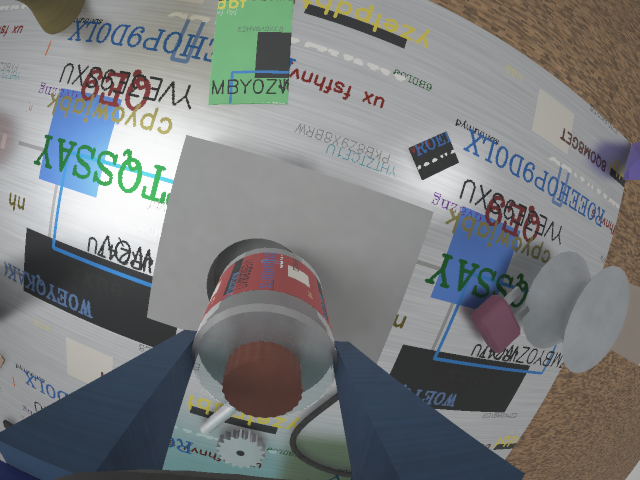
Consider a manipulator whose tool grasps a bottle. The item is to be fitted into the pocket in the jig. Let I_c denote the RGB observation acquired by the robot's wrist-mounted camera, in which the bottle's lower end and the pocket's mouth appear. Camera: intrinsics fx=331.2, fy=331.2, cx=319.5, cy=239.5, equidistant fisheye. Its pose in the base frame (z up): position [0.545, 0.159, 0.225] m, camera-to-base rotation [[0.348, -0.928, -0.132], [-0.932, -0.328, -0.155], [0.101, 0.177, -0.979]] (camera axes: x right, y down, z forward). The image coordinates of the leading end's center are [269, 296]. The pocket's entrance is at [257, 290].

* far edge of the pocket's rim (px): [249, 335]
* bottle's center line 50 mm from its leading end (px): [265, 350]
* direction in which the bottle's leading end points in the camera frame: [-0.09, -0.31, 0.95]
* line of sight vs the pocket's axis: 19°
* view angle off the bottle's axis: 28°
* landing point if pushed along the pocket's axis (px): [270, 293]
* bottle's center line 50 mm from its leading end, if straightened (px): [264, 337]
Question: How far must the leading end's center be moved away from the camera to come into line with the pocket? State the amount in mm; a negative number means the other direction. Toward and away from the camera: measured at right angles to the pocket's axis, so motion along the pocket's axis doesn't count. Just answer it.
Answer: 0
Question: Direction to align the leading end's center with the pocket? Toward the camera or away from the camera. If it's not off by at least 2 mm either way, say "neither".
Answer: neither
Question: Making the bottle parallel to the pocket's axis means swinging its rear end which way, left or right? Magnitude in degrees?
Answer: left, 1°
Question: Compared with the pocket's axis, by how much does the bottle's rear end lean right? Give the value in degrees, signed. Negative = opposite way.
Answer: 1
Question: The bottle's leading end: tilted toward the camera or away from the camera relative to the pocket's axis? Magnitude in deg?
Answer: toward, 8°
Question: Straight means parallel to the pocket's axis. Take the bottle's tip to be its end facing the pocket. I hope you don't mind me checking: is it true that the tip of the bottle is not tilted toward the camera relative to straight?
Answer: No
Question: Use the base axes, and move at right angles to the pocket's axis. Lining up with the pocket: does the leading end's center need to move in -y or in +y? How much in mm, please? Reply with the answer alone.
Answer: +y, 7 mm
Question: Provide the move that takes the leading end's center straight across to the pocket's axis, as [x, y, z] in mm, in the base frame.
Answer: [-0.5, 7.4, 0.0]
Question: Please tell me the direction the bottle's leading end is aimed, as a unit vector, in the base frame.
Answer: [0.13, 0.04, -0.99]
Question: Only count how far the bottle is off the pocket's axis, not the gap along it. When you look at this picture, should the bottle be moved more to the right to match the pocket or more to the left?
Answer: left
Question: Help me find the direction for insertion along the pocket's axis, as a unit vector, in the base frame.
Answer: [0.00, 0.00, -1.00]
